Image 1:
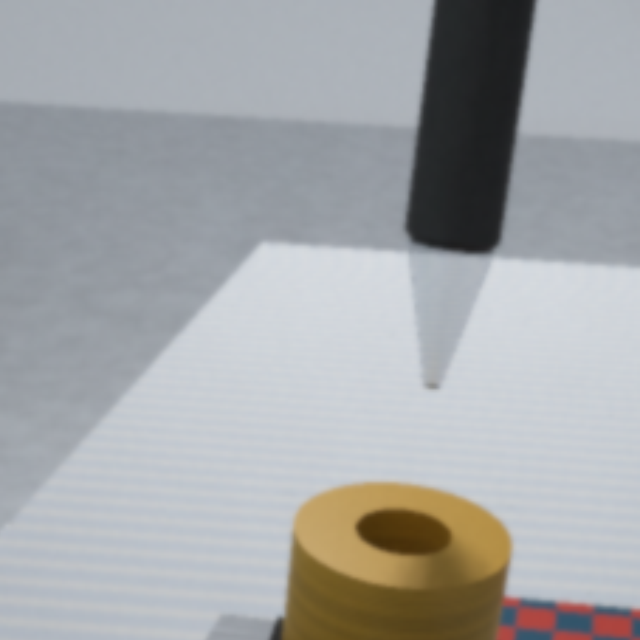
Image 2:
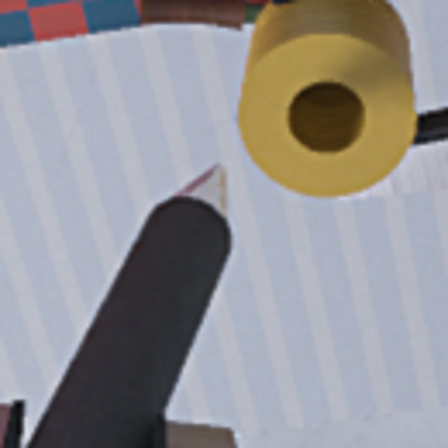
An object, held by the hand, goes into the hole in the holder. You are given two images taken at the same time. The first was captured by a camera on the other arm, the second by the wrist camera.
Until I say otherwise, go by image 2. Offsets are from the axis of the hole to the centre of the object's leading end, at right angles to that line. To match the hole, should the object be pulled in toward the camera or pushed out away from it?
Pulled in
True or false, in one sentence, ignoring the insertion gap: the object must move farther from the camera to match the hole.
False, it must not move farther from the camera.
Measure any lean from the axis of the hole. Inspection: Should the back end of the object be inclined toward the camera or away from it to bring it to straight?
The back end should be inclined 3° toward the camera.
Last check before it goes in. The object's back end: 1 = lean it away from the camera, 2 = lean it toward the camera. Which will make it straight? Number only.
2
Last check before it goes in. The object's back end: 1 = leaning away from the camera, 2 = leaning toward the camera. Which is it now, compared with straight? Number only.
1
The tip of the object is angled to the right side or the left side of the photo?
It is angled to the right side.
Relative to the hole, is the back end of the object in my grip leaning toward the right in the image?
No
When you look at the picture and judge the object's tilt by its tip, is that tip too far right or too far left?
The tip is too far right.
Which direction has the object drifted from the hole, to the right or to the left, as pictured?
It has drifted to the left.
